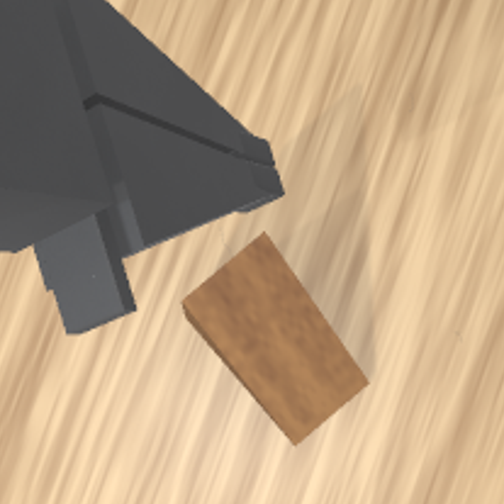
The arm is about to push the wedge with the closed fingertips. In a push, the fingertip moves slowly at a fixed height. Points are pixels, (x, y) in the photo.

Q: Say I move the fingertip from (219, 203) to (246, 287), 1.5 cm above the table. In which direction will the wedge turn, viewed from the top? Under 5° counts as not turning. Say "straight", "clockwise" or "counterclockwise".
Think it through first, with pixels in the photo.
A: In the photo, it goes mostly down.
The center of mass is at (262, 327).
The push's line passes through the center of mass.
Pushing down, through the center of mass, slides it with almost no turn.
Answer: straight
